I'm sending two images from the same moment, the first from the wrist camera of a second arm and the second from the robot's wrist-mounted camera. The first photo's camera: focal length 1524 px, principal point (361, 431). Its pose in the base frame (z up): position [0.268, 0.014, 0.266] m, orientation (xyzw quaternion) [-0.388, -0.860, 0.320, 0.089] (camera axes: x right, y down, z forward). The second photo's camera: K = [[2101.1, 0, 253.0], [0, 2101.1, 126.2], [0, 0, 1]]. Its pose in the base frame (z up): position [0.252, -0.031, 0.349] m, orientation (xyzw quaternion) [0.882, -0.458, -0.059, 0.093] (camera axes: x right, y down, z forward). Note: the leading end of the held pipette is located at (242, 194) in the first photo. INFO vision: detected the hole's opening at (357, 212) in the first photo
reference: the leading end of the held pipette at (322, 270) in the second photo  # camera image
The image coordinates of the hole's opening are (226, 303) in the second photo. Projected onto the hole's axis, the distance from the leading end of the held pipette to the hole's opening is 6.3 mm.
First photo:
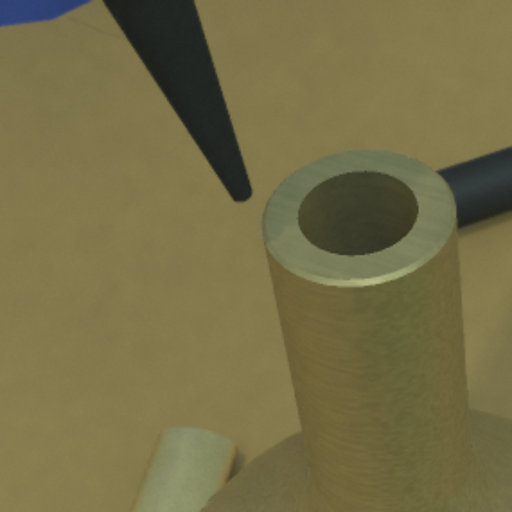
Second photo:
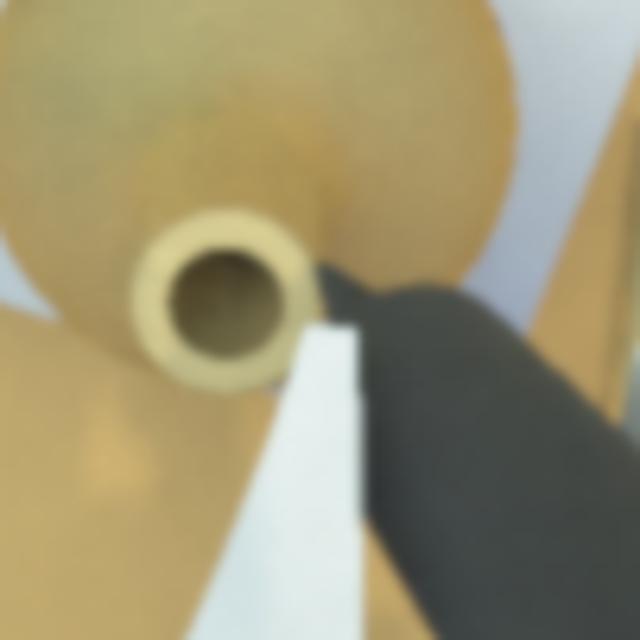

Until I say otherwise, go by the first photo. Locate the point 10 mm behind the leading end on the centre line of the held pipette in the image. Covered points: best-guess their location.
(199, 102)

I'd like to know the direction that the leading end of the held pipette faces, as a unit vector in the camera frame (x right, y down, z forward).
[0.27, 0.58, 0.77]

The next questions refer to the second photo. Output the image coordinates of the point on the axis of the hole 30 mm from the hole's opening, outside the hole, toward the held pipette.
(213, 428)

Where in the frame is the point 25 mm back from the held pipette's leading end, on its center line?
(387, 352)

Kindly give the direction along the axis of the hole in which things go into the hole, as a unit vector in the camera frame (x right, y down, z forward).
[0.02, -0.22, 0.98]

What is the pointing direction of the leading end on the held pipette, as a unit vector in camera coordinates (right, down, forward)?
[-0.15, -0.17, 0.97]

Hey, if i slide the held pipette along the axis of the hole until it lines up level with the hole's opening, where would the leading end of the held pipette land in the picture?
(321, 250)

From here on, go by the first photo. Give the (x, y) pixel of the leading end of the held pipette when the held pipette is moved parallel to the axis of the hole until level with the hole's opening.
(253, 249)

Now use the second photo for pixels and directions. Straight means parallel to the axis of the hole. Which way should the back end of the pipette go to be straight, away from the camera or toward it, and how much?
Away from the camera, 3 degrees.

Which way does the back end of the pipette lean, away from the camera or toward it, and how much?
Toward the camera, 3 degrees.

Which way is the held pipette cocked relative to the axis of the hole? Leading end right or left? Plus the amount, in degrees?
10° left

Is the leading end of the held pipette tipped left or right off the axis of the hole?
Left

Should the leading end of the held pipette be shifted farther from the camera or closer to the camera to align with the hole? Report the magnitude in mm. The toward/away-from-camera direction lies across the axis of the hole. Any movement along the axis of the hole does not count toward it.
5.1 mm farther
